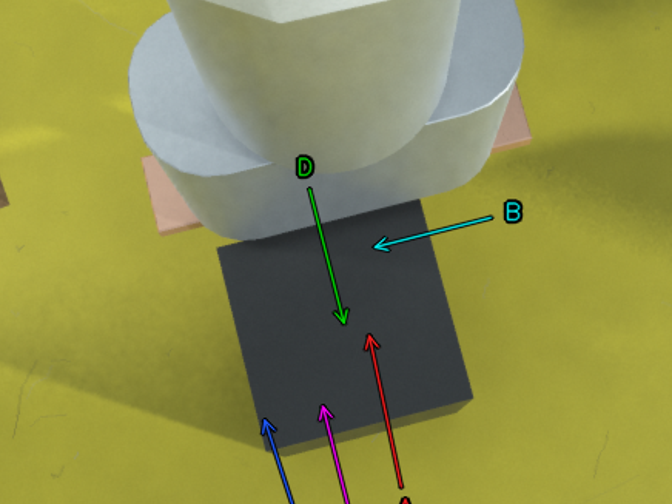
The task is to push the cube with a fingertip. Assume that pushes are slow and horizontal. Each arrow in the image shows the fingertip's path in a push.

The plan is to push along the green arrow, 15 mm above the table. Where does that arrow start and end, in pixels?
From (309, 188) to (344, 323)

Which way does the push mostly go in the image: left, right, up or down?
down

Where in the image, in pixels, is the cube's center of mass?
(346, 337)

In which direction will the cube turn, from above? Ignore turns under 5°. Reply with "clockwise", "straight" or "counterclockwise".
straight
